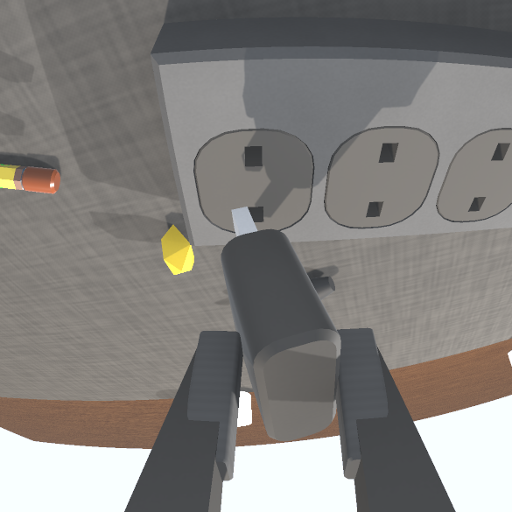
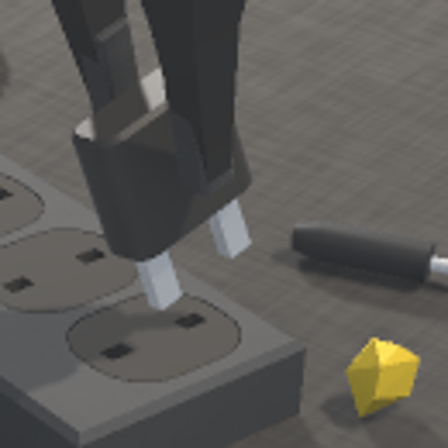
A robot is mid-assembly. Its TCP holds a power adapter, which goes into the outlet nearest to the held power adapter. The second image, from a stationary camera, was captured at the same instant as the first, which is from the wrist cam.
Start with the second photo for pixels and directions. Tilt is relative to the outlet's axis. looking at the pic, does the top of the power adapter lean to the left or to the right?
left
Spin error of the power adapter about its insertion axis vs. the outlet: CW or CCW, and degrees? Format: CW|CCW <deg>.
CCW 2
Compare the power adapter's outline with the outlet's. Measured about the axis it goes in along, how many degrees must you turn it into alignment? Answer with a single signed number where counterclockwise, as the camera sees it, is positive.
-2 degrees
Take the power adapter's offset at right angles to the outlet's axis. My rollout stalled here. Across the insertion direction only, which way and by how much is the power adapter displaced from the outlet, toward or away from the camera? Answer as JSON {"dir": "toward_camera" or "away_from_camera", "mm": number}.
{"dir": "away_from_camera", "mm": 5}
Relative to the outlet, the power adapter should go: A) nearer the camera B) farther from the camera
A
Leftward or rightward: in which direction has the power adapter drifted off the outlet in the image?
Rightward
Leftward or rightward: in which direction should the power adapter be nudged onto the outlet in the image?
Leftward
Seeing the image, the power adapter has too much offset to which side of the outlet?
The right
